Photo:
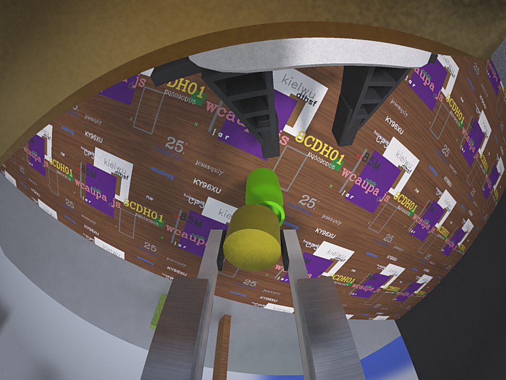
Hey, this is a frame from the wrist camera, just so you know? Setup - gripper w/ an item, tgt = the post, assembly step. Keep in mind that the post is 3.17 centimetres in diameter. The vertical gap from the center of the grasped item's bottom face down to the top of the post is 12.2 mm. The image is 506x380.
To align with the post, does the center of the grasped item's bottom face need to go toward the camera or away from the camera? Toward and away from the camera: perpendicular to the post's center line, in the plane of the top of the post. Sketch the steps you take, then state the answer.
Leading end at (254, 225), post at (266, 217)
Gap along the axis ≈ 12.2 mm
Pushed straight on, it lands at (254, 216)
Its miss has a component of 2.1 px toward the camera
Scale that way ≈ 1.0 px/mm
Offset = 2.1 / 1.0 = 2.1 mm
Answer: away

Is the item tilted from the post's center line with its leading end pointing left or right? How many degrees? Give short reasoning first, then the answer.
Leading end at (254, 225)
30 mm back along its center line: (251, 251)
If it were straight, that would be at (255, 251)
The difference has a component of 3.3 px left
At about 1.51 px/mm, that's 3.3 / 1.51 = 2.2 mm
Its rear end leans asin(2.2 / 30) = 4° that way, so its leading end points right
Answer: 4 deg right

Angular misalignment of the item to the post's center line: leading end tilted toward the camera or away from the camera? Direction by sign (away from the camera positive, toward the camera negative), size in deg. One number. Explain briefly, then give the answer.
Leading end at (254, 225)
30 mm back along its center line: (251, 251)
If it were straight, that would be at (255, 251)
The difference has a component of 0.3 px toward the camera
At about 1.09 px/mm, that's 0.3 / 1.09 = 0.3 mm
Its rear end leans asin(0.3 / 30) = 1° that way, so its leading end points away from the camera
Answer: 1
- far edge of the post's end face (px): (266, 232)
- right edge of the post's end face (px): (284, 216)
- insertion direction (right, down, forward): [0.00, -0.44, 0.90]
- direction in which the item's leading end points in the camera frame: [0.07, -0.44, 0.90]
